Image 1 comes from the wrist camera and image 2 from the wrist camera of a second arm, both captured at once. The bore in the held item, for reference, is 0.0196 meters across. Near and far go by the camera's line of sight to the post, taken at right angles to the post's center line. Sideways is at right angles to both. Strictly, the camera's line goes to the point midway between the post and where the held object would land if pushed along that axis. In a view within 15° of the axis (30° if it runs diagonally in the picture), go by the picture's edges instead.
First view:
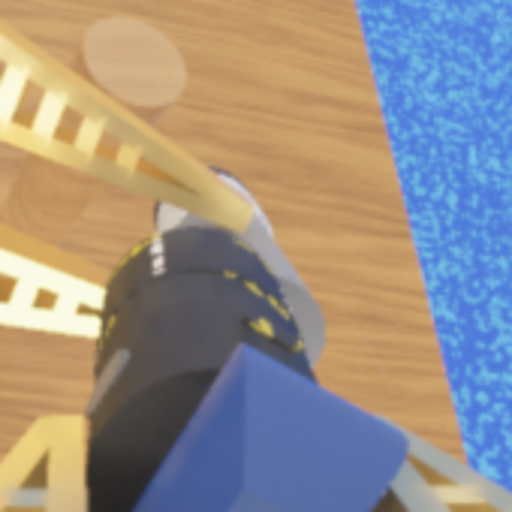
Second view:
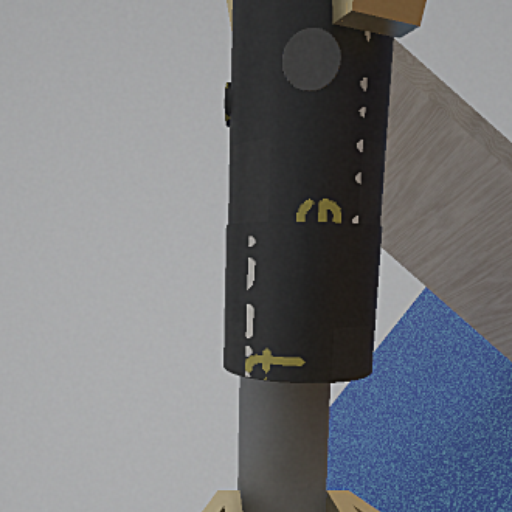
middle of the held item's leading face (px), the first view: (191, 314)
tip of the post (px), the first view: (263, 335)
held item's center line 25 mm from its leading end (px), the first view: (199, 372)
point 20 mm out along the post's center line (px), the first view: (288, 384)
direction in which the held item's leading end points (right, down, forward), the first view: [0.10, -0.23, 0.97]
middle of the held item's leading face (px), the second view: (296, 369)
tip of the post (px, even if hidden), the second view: (285, 367)
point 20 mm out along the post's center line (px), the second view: (287, 265)
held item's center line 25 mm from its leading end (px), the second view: (302, 226)
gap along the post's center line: 1.0 mm
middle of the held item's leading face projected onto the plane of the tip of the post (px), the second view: (296, 374)
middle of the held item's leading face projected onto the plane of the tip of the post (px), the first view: (191, 312)
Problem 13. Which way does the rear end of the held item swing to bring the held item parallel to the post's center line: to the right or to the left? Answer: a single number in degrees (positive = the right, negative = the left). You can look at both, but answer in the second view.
-0.7
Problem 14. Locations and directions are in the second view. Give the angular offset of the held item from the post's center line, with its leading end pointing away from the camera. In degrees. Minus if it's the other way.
3.6
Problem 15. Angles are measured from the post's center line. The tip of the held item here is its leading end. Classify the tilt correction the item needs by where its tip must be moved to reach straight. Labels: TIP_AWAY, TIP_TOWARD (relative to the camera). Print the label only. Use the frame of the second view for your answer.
TIP_TOWARD
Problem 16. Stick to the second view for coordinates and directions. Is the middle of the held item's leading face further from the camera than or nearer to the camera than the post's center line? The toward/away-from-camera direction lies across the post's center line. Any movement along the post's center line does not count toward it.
nearer
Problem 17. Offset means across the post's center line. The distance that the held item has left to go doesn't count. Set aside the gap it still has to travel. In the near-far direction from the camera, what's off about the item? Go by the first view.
It's too near the camera.
